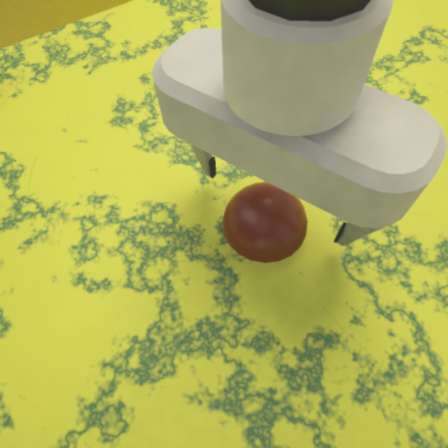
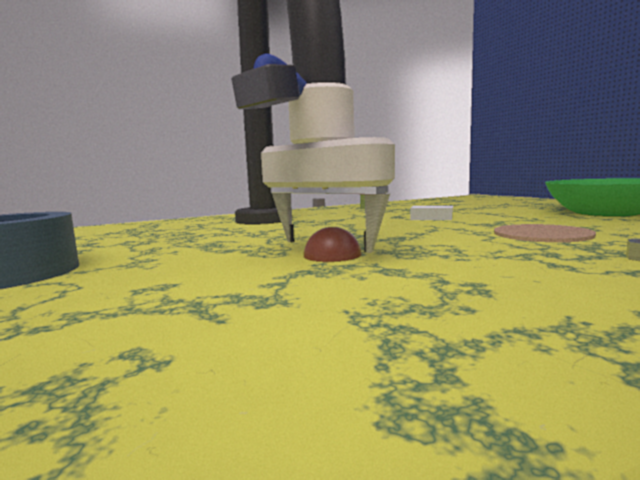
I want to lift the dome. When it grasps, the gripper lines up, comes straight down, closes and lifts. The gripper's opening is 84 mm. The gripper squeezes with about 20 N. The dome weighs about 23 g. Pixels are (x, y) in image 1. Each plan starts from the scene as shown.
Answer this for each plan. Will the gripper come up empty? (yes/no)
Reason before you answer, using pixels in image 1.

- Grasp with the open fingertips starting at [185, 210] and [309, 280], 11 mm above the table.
Way in: clear.
The fingers overlap it by 4 mm from their tips.
They only catch its edge, so the first finger pushes it aside.
Answer: yes

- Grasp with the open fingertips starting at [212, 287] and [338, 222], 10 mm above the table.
Way in: clear.
The fingers overlap it by 4 mm from their tips.
They only catch its edge, so the first finger pushes it aside.
Answer: yes
